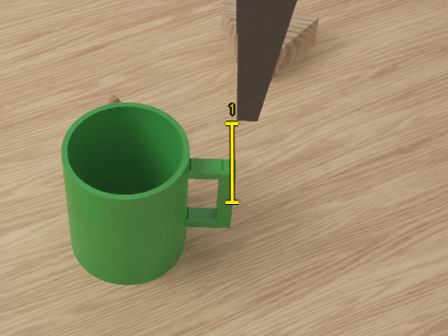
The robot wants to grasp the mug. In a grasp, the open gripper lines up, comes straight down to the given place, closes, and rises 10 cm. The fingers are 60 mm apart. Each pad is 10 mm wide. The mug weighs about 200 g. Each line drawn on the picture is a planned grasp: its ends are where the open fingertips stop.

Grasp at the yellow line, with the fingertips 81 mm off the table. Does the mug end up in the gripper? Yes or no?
No
